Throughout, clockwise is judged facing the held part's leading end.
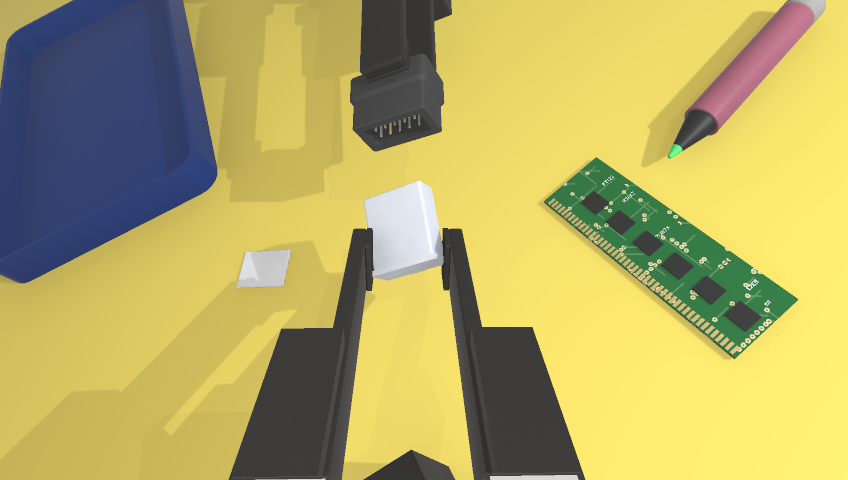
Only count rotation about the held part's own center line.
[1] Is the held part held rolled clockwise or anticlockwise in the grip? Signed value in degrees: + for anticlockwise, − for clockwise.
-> -28
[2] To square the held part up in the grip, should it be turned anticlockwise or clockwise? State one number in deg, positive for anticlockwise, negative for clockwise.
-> 28
